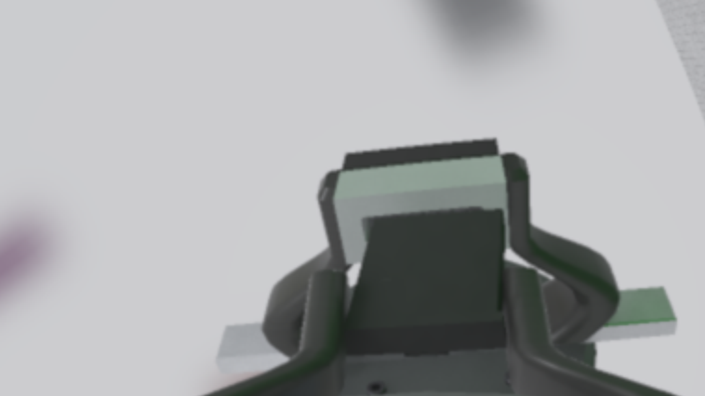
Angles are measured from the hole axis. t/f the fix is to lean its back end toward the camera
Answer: true
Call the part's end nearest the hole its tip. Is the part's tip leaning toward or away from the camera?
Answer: It's leaning toward the camera.
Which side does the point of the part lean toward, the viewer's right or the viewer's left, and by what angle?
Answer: The viewer's right, 6°
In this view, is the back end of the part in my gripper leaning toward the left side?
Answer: Yes
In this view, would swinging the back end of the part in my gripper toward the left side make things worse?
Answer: Yes
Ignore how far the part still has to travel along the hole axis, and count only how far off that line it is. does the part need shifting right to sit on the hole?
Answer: no
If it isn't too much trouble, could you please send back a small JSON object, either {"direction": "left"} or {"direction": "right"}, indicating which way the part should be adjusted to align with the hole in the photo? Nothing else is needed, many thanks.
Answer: {"direction": "left"}
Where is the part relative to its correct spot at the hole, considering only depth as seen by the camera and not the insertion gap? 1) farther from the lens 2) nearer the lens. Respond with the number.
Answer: 2
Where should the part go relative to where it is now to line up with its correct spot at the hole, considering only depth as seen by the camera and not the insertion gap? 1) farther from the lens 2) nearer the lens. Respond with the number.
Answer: 1
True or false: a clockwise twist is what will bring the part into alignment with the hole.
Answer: True
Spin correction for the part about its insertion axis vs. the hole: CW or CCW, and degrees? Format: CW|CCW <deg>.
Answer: CW 4
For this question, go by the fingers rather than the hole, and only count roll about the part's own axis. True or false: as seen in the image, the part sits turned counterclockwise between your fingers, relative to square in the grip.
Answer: True
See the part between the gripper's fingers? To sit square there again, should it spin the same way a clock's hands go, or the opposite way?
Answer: It should spin the same way as a clock's hands, by 10°.
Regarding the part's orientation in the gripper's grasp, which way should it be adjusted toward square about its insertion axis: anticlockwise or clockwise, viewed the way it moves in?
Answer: Clockwise
